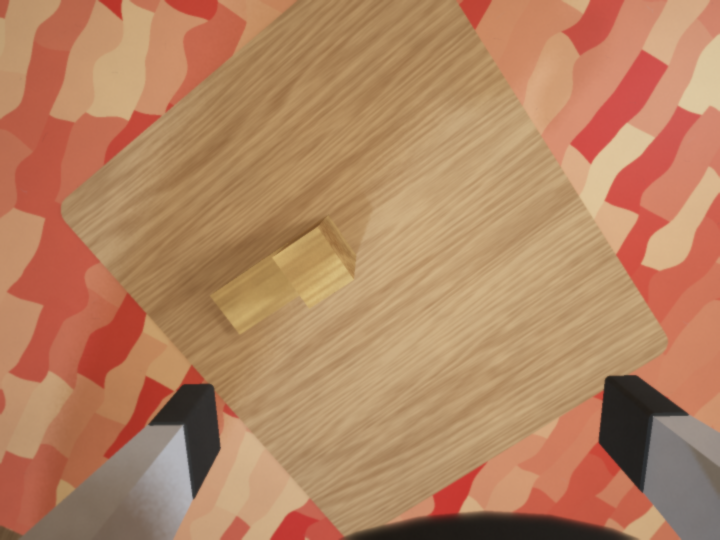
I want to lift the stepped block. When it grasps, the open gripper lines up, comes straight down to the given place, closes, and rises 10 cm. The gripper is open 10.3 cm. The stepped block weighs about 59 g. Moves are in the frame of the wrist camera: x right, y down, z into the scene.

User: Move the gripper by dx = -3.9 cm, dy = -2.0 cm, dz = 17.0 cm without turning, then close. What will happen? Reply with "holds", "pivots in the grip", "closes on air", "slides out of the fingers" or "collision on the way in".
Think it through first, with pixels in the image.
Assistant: Open fingertips: [243, 299] and [397, 296]
Their height above the table: 2.4 cm
Way in: clear.
The fingers overlap it by 4.7 cm from their tips.
They meet a corner or a slope.
That's too steep for friction to hold.
Answer: slides out of the fingers

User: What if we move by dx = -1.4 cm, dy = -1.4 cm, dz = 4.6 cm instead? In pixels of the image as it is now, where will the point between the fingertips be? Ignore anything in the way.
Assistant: [357, 334]

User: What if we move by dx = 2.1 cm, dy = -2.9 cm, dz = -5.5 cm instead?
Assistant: [598, 338]
